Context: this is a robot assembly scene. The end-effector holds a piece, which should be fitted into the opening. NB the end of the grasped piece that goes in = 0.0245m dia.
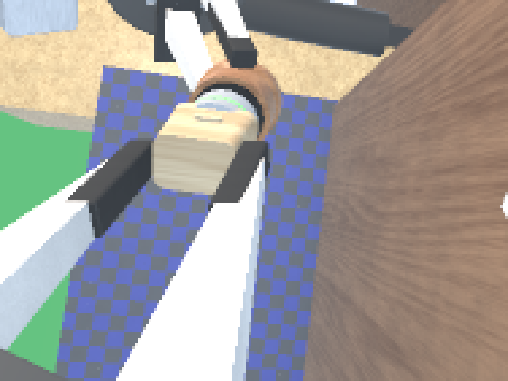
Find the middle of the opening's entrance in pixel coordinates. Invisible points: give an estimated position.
[228, 117]
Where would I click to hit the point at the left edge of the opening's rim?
[194, 117]
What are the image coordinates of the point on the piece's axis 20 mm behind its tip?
[211, 141]
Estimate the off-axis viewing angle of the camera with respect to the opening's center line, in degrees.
22
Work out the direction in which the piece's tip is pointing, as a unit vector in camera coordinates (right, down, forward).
[-0.02, -0.38, 0.92]
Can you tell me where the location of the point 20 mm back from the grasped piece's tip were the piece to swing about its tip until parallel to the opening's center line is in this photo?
[211, 140]
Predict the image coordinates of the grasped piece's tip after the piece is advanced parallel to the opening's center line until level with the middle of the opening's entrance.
[229, 115]
